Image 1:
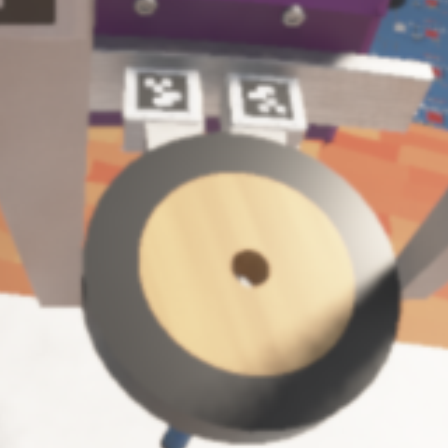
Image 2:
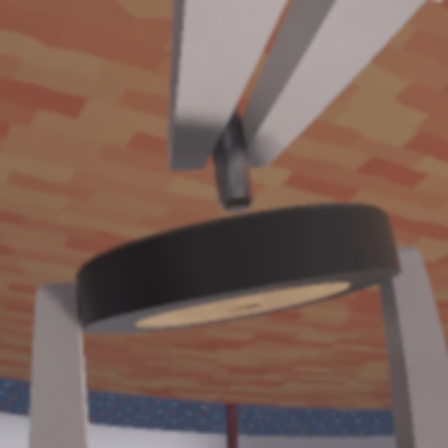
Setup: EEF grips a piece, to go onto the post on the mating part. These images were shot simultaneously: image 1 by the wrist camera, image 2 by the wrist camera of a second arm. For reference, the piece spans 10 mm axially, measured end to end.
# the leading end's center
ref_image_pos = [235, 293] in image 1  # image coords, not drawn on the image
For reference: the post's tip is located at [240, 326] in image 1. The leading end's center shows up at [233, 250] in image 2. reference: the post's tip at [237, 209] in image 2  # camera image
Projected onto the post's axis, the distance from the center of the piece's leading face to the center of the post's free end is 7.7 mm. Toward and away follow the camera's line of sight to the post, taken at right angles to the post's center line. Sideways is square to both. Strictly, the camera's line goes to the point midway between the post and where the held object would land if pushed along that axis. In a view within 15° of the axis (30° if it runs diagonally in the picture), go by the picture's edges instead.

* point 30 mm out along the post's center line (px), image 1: [285, 246]
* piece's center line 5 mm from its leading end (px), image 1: [243, 280]
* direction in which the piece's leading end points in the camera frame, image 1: [-0.10, 0.39, 0.91]
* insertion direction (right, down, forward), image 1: [-0.05, 0.40, 0.92]
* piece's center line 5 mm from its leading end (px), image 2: [238, 280]
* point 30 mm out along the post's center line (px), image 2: [258, 384]
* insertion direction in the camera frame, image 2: [-0.07, -0.94, 0.34]
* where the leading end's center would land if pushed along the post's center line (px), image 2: [227, 205]
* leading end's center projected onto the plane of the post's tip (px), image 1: [226, 311]
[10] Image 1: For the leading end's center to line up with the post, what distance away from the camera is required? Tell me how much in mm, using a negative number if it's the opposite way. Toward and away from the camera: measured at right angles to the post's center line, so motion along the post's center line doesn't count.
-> -1
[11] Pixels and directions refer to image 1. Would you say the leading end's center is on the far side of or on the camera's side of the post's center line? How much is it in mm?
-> far side, 1 mm
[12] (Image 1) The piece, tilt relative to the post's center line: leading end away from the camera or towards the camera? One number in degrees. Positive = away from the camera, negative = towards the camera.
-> -1
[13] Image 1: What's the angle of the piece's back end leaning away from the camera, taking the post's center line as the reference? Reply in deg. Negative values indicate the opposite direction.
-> 1
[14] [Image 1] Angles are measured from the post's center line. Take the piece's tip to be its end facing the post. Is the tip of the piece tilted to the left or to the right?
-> The tip is tilted to the left.
